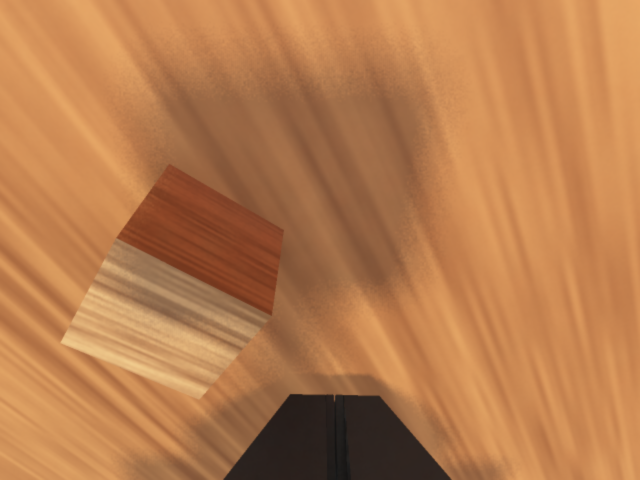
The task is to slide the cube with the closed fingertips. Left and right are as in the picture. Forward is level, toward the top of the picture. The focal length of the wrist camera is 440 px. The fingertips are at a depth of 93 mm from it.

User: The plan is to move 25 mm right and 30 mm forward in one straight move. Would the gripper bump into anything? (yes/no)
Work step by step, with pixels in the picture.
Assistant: Path of the gripper's tip: (334, 402) to (479, 293)
Height above the table: 11 mm to 11 mm
Nothing is in the way.
Answer: no

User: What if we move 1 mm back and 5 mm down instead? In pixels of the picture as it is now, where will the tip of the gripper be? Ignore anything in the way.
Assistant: (333, 387)
